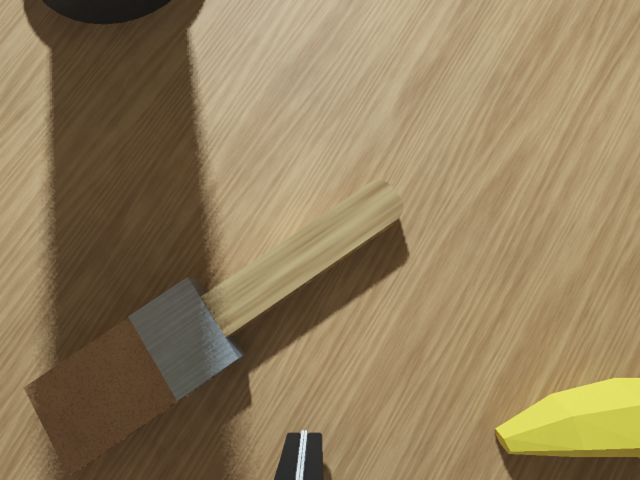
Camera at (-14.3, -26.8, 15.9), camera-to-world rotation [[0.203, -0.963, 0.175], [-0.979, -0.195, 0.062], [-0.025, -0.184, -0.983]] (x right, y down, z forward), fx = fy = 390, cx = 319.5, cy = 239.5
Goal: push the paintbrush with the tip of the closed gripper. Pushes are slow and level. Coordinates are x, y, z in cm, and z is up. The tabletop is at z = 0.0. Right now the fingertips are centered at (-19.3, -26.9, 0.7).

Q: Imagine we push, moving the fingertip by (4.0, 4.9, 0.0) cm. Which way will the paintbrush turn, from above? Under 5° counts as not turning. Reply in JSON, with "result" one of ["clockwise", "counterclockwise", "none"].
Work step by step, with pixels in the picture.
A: The push goes from (305, 451) to (203, 313).
In the picture, it goes mostly up.
The center of mass is at (210, 321).
The push's line passes through the center of mass.
Pushing up, through the center of mass, slides it with almost no turn.
Answer: {"result": "none"}

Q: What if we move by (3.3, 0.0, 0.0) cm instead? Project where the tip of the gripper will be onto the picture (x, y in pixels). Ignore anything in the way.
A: (323, 358)

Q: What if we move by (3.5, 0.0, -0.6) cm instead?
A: (324, 351)

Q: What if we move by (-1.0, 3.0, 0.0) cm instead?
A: (218, 462)
